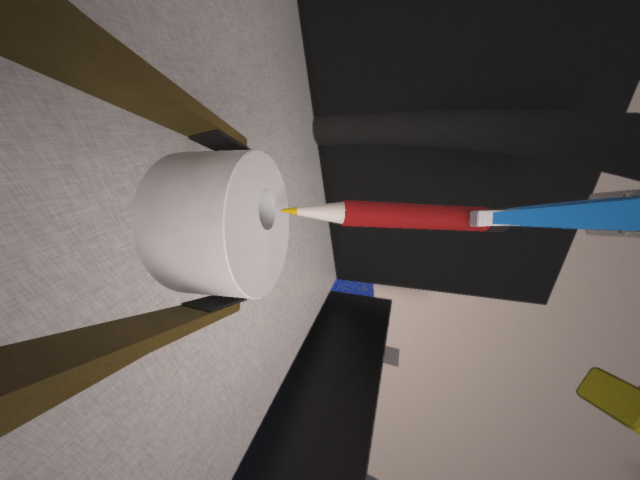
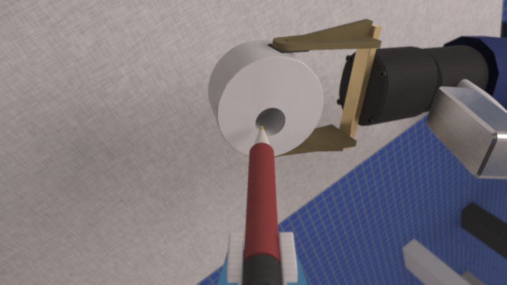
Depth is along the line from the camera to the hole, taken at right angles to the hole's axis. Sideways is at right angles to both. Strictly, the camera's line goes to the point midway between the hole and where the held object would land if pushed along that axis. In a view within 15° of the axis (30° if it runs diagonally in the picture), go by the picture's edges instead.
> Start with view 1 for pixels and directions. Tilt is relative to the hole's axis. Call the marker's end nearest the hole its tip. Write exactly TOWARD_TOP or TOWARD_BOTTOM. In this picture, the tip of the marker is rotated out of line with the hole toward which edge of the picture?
TOWARD_TOP

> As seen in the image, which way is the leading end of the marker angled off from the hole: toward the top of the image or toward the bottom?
top

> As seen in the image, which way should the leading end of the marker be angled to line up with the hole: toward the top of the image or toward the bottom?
bottom

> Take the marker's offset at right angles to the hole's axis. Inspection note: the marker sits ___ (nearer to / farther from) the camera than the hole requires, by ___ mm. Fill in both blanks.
Farther from, 6.7 mm

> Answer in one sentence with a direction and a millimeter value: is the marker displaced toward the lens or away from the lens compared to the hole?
It is displaced 6.7 mm away from the lens.

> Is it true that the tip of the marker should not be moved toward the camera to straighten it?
Yes
